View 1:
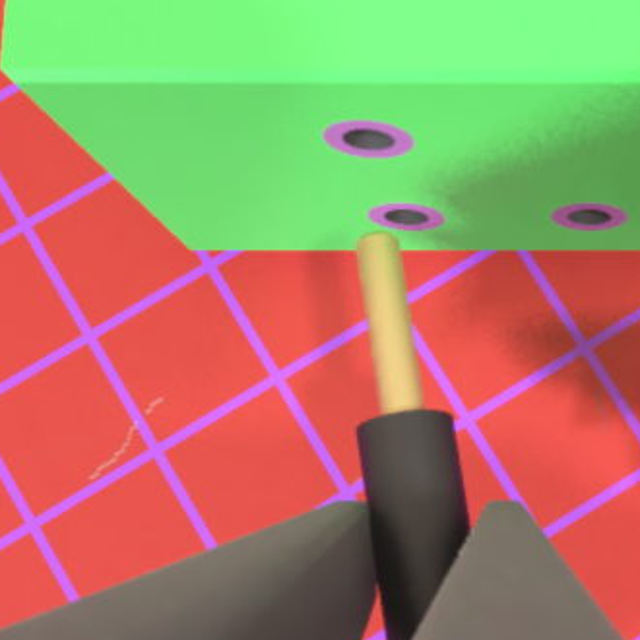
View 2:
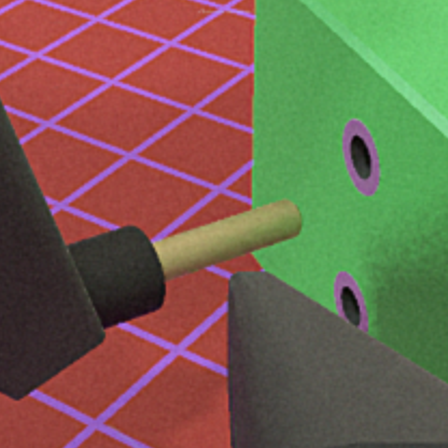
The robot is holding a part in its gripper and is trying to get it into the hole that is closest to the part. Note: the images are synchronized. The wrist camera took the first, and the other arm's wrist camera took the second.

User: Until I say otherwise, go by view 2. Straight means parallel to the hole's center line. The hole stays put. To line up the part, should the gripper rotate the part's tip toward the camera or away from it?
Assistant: Rotate the tip 10° toward the camera.

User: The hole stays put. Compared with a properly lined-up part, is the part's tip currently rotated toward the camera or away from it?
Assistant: The tip is rotated 10° away from the camera.

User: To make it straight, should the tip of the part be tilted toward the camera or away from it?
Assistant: The tip should be tilted 10° toward the camera.

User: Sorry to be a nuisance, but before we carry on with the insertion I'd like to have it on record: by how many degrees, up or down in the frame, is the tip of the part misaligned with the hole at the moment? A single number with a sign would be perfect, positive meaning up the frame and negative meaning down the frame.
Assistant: +4°

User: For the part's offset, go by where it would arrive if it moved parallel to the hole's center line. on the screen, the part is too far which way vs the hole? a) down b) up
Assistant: a

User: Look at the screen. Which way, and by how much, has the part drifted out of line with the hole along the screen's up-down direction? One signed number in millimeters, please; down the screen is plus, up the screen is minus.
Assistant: +4 mm

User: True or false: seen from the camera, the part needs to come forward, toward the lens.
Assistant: True

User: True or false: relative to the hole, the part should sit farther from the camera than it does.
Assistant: False
